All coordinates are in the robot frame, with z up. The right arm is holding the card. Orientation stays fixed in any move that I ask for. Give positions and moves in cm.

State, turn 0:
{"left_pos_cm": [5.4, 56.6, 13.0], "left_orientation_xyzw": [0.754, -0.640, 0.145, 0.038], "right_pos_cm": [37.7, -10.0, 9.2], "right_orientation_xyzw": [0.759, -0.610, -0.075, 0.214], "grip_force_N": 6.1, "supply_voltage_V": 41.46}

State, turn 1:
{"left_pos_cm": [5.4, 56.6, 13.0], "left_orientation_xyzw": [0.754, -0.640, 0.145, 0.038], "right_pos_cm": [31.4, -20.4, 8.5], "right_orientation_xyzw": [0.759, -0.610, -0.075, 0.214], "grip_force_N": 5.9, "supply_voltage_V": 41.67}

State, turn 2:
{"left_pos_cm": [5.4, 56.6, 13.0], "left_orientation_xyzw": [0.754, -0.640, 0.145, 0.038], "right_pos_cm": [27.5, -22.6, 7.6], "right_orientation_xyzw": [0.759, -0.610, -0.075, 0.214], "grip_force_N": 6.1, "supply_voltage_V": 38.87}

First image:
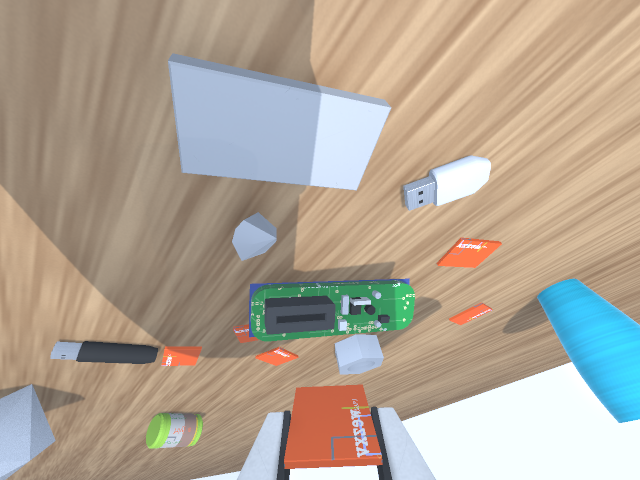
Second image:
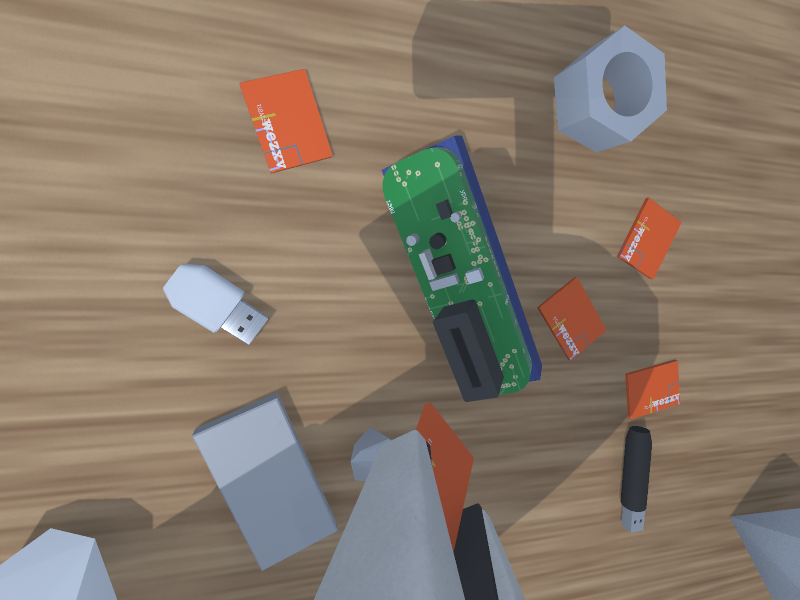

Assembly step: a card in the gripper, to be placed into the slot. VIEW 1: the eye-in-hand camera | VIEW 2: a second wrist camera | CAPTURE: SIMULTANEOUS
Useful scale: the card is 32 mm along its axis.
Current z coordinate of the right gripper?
7.6 cm
